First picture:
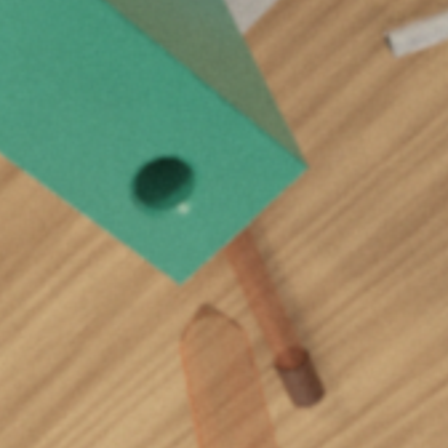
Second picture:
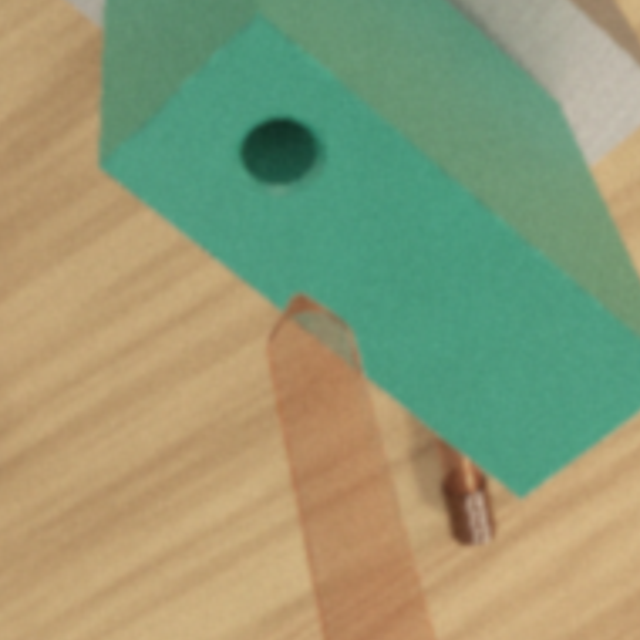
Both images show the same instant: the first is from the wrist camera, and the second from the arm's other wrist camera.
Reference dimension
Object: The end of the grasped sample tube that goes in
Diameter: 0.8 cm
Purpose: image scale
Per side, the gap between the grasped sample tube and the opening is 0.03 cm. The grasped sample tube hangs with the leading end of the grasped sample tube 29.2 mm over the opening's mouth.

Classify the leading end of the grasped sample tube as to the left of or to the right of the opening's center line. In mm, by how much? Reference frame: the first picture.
0.1 mm right
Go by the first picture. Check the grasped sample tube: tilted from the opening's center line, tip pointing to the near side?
no
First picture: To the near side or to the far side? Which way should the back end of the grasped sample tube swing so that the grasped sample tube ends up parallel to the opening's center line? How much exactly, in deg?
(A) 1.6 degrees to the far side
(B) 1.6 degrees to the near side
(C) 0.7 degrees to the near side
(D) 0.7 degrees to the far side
A
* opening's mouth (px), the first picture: (165, 187)
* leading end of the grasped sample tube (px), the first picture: (205, 309)
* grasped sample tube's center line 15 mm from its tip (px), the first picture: (223, 386)
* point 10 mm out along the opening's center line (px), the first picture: (177, 224)
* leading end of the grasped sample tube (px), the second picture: (299, 302)
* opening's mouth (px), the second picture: (279, 155)
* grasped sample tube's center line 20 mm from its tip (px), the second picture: (330, 435)
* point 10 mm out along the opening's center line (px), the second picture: (286, 201)
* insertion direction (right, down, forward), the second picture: [0.05, -0.51, 0.86]
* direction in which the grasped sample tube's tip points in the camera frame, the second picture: [0.00, -0.52, 0.86]
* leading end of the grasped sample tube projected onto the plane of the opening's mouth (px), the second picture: (277, 154)
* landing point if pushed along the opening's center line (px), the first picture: (167, 187)
